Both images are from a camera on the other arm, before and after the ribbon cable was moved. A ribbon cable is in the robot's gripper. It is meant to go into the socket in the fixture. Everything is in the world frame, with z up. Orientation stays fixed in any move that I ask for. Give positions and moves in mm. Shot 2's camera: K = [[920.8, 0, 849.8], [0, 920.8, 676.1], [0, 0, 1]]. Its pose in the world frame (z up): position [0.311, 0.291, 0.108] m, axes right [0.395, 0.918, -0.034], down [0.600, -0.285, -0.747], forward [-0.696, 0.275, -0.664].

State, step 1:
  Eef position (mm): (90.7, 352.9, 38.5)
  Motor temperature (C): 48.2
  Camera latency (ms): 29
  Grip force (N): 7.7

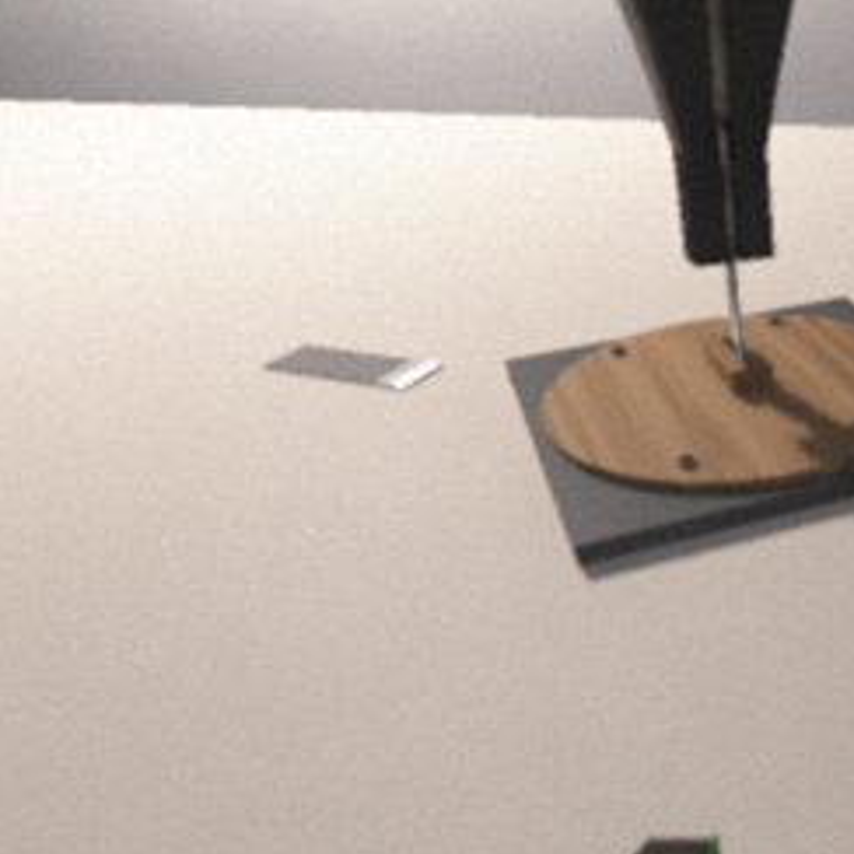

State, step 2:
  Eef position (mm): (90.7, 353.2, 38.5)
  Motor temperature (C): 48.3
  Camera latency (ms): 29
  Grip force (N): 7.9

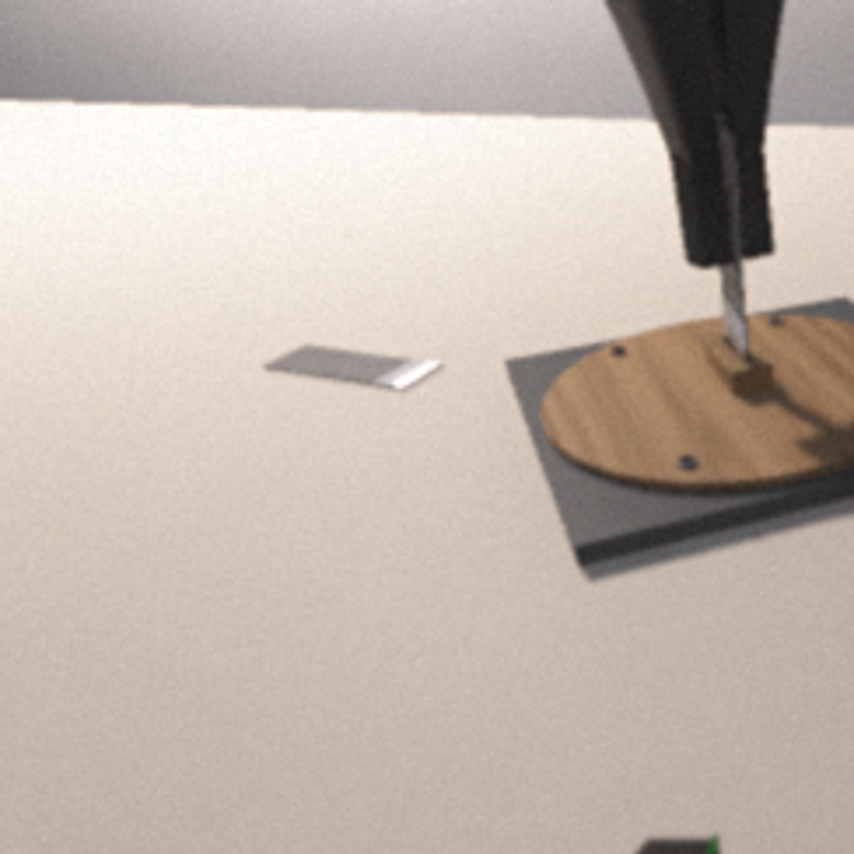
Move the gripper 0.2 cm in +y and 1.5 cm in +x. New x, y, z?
(105.7, 355.2, 38.5)

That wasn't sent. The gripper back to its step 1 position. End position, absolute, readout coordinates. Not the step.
(90.7, 352.9, 38.5)

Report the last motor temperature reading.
48.3 C
